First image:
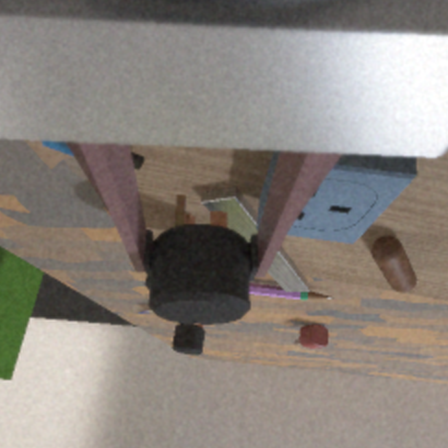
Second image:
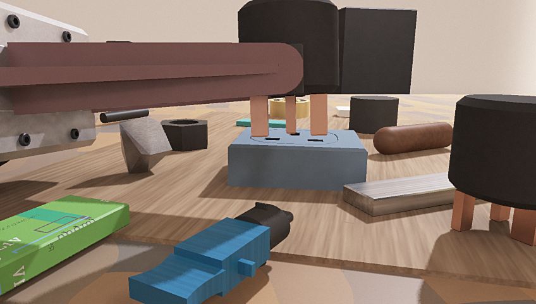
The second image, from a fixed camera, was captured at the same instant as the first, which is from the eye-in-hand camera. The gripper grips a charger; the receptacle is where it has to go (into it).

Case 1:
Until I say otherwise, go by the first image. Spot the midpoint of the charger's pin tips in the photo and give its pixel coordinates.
x=202, y=212
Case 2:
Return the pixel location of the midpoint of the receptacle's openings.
x=323, y=207
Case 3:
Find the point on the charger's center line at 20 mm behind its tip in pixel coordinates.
x=201, y=251
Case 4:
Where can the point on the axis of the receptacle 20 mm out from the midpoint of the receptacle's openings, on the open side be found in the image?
x=322, y=246
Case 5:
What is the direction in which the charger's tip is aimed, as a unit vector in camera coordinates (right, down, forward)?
[0.02, -0.92, 0.40]
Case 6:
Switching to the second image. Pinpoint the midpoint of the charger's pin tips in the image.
x=290, y=134
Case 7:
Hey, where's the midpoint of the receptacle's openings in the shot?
x=294, y=136
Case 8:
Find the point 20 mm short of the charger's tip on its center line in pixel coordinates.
x=289, y=83
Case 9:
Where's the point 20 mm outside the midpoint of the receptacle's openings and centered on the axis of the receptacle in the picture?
x=295, y=98
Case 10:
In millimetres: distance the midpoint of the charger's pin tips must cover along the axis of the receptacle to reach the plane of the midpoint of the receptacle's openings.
10.9 mm
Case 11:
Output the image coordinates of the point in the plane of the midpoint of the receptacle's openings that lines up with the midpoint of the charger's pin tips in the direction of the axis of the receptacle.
x=289, y=161
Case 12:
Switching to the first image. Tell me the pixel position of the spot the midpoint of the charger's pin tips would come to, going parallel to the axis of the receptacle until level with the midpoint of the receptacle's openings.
x=206, y=192
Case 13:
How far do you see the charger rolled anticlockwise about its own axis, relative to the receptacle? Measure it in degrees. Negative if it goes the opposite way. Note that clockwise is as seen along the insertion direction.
0
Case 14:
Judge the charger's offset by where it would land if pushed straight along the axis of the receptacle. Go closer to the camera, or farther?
Farther.
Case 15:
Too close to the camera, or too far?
Too close.
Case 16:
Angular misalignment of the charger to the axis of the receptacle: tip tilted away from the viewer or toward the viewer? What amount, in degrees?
3° away
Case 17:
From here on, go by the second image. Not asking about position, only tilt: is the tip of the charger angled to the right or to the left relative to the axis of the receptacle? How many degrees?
3° right
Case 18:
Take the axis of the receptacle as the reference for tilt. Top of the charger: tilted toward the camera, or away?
Away
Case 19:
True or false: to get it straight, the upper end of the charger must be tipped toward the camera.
True
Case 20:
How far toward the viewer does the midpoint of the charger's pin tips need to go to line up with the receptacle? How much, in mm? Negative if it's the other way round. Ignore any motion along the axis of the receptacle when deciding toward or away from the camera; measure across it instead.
-55.7
